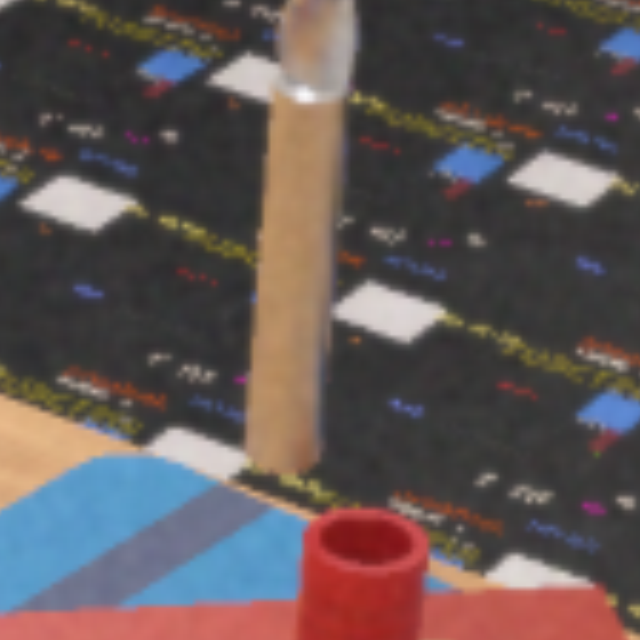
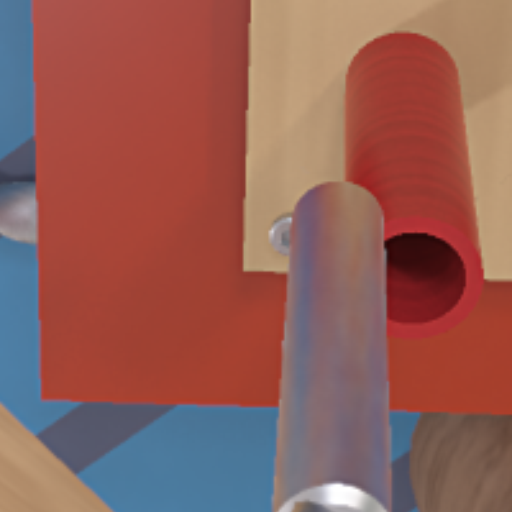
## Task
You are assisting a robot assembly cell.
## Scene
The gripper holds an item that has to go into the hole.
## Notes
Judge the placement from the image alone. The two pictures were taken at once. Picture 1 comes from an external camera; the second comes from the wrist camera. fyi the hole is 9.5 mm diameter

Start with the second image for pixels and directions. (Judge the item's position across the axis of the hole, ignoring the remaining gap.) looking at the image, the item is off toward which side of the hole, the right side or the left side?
the left side
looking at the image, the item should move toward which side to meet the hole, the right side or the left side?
the right side
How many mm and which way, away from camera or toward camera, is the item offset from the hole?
9 mm toward the camera.
